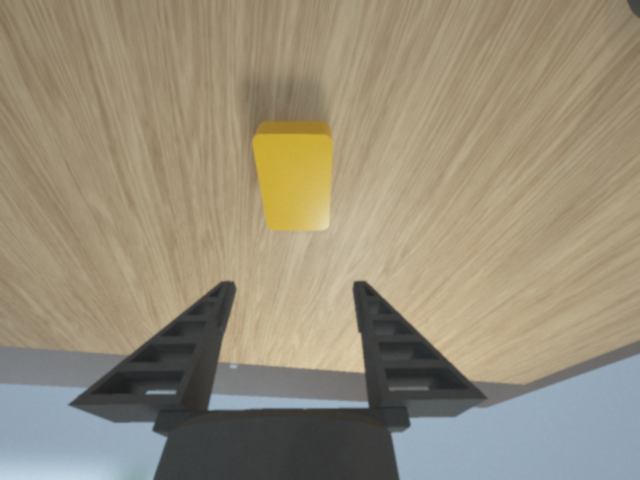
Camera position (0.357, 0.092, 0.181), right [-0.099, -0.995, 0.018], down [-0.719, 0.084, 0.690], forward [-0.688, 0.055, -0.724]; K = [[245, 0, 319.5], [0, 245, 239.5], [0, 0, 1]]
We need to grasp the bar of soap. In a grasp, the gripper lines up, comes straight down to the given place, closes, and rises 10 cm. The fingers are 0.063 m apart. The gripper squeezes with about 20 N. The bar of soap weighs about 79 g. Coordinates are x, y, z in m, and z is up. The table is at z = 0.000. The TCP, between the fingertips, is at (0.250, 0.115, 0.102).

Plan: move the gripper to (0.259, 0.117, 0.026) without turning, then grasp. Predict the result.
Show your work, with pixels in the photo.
Open fingertips: (252, 193) and (337, 193)
Their height above the table: 0.026 m
Way in: clear.
Between the pads: nothing. They close 0.002 m short of it.
Answer: The fingers miss it, and close on air.

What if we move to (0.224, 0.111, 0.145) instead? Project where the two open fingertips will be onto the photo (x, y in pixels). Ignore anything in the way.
(240, 390) and (370, 388)

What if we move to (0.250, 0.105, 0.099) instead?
(254, 279) and (369, 279)

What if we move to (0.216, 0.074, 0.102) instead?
(317, 312) and (417, 311)

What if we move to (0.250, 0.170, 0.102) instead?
(138, 292) and (254, 291)

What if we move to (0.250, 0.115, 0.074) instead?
(246, 248) and (347, 248)

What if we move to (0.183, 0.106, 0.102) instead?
(279, 338) and (365, 338)

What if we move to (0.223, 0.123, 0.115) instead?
(233, 332) and (342, 331)

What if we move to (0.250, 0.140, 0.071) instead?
(208, 248) and (308, 248)
